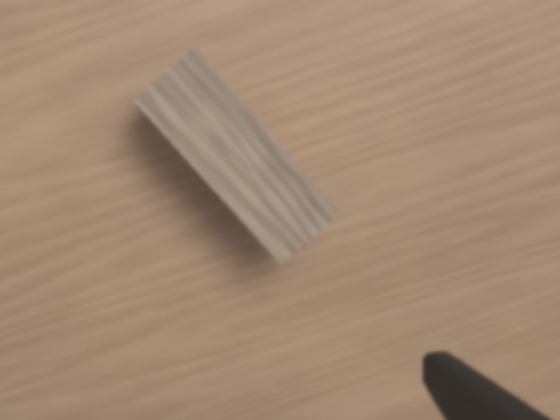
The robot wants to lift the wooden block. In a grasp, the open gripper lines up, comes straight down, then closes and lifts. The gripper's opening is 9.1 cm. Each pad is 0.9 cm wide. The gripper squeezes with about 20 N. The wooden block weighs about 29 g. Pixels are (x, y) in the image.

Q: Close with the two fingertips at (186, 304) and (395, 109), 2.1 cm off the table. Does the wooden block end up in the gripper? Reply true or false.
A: true
